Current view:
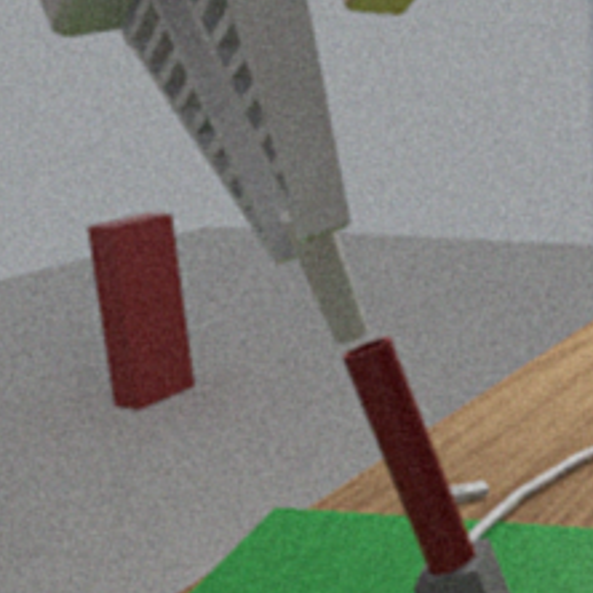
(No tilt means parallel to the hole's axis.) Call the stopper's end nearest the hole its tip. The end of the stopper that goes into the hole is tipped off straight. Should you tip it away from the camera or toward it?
toward

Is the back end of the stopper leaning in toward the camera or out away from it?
toward

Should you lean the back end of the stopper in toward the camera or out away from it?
away

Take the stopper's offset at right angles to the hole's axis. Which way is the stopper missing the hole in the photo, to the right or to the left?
It's missing it to the left.

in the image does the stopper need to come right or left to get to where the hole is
right

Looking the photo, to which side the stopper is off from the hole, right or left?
Left
